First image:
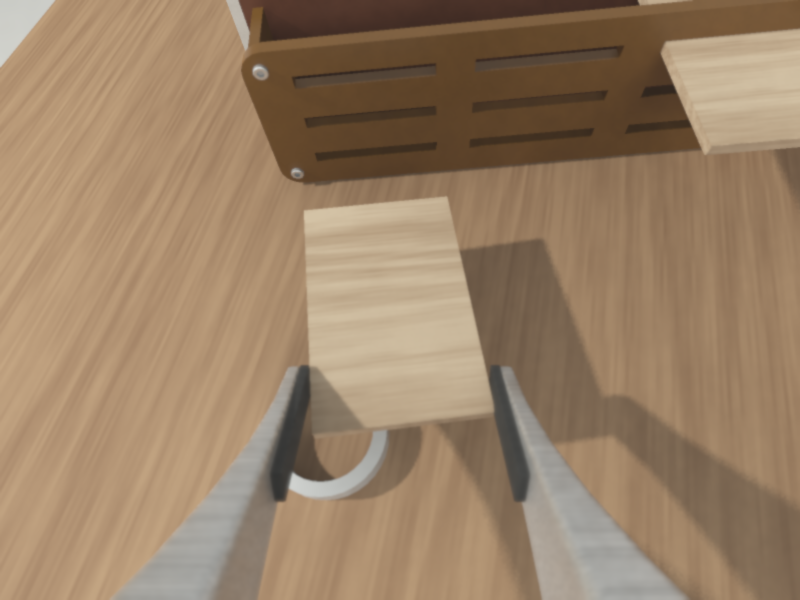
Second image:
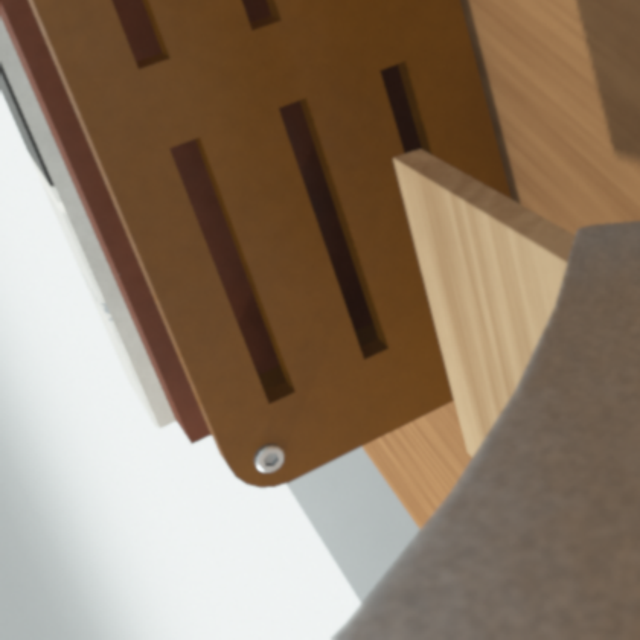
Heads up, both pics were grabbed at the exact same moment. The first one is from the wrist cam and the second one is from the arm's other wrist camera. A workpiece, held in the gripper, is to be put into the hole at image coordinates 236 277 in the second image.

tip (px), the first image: [376, 207]
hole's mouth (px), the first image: [364, 76]
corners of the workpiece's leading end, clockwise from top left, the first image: [303, 210], [447, 195], [446, 204], [305, 218]
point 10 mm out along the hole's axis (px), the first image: [365, 102]
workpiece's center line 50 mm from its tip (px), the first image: [398, 379]
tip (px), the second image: [444, 306]
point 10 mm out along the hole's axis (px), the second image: [259, 302]
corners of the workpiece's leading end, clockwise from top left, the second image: [392, 157], [420, 148], [491, 441], [466, 451]
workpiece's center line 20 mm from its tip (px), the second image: [513, 362]
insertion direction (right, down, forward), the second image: [-0.55, -0.31, 0.78]
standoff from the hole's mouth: 0.0321 m
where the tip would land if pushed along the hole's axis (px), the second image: [345, 228]
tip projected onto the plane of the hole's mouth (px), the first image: [372, 120]

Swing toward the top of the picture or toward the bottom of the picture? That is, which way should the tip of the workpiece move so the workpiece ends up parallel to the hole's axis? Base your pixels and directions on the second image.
up

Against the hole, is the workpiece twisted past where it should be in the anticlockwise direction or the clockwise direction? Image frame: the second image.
clockwise

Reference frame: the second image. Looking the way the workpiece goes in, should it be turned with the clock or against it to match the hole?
Against it

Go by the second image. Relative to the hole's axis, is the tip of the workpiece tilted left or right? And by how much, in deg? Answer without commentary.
right, 4 degrees

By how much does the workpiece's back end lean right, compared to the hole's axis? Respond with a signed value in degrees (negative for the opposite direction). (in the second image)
-4

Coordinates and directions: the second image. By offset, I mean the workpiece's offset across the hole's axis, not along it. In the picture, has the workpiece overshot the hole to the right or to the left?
It has overshot to the right.

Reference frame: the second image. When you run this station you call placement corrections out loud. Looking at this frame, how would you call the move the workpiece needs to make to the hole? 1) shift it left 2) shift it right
1

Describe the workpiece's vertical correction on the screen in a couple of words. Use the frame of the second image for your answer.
Move it down

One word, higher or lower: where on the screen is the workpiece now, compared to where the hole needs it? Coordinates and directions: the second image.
higher
